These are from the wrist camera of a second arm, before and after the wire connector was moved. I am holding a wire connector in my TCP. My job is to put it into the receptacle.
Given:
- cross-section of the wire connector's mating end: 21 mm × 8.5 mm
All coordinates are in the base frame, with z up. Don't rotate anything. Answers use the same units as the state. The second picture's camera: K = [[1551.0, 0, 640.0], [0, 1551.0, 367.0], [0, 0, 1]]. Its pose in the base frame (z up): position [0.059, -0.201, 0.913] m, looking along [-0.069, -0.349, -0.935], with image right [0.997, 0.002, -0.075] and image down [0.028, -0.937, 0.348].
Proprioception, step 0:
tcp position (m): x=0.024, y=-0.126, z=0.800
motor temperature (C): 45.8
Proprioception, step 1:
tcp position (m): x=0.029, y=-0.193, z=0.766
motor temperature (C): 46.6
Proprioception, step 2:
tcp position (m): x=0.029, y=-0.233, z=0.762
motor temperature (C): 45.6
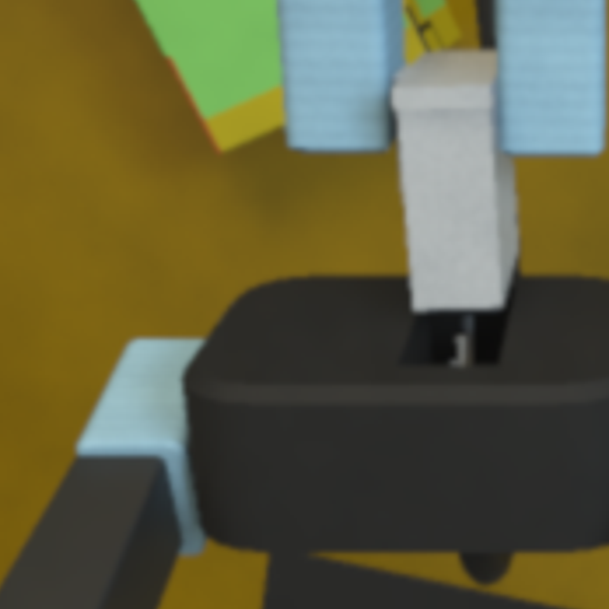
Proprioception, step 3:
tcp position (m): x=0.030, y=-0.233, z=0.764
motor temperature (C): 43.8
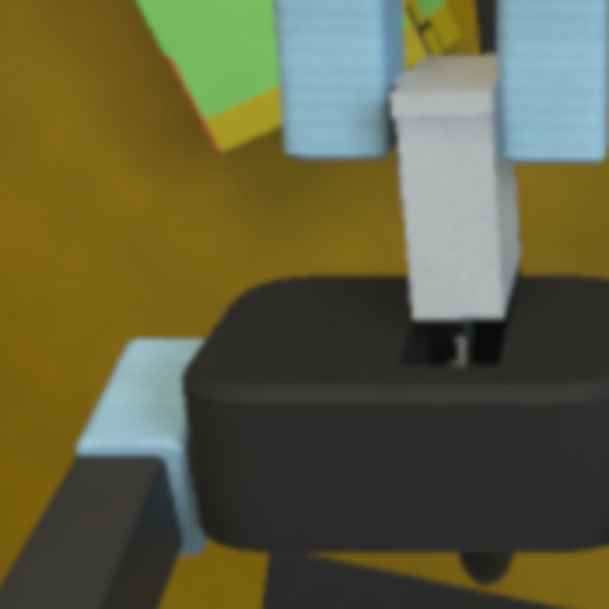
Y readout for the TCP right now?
-0.233 m
